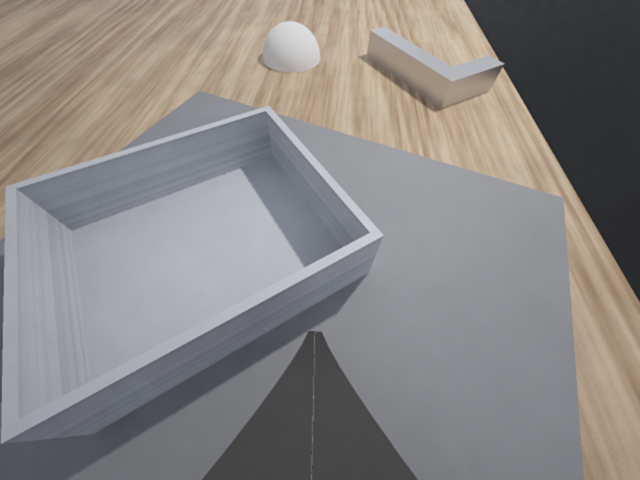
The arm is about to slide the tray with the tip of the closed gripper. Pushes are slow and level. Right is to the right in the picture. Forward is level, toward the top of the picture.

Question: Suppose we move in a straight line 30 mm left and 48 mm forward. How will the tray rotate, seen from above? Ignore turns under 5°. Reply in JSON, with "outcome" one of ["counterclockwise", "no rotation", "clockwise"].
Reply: {"outcome": "counterclockwise"}

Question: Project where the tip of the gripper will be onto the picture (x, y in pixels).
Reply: [258, 242]

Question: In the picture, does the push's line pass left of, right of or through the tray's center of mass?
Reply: Right of it

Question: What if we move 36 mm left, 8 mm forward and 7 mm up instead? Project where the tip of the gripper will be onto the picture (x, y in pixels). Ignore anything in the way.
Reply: [229, 314]

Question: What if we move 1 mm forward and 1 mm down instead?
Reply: [314, 337]

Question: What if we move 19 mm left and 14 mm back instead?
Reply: [265, 377]

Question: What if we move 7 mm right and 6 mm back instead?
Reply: [331, 354]

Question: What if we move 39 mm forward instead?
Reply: [316, 258]

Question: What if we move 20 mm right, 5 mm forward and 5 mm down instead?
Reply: [360, 329]
